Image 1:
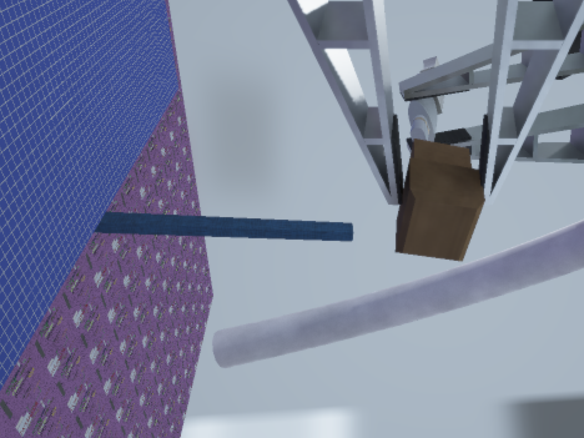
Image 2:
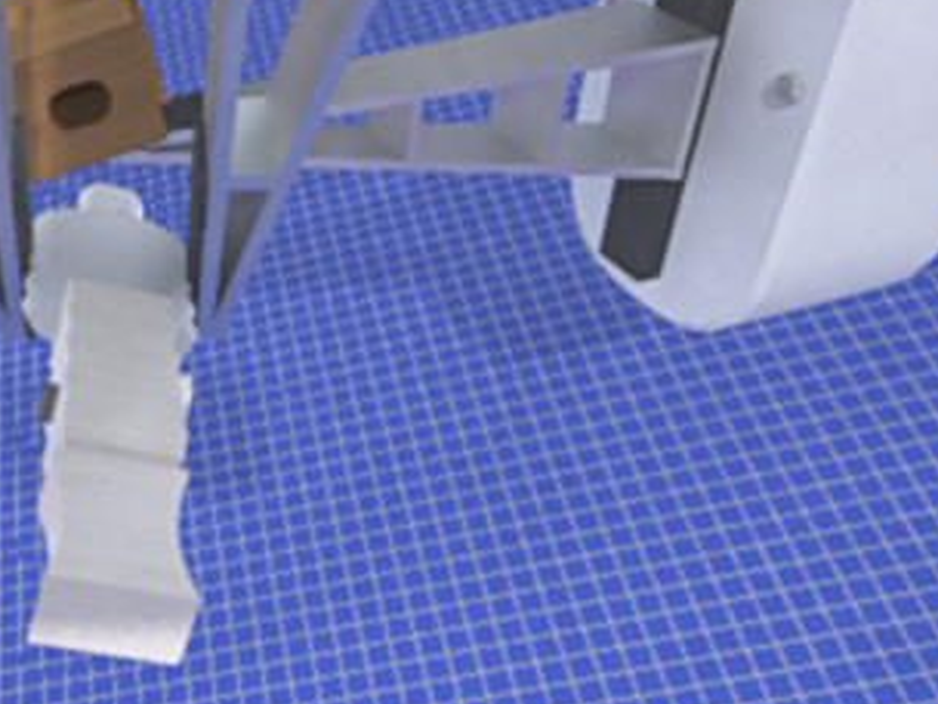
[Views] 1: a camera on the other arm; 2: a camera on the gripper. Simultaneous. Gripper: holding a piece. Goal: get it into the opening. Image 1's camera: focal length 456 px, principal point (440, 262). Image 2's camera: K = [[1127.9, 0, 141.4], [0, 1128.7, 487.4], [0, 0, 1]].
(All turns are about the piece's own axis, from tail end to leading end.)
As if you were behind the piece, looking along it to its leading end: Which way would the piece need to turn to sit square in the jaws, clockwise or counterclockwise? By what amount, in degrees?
Counterclockwise, 13.3 degrees
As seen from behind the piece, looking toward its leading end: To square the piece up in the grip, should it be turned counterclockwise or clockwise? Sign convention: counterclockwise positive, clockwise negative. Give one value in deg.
13.3
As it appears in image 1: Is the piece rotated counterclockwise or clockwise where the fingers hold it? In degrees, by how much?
Counterclockwise, 13.3 degrees
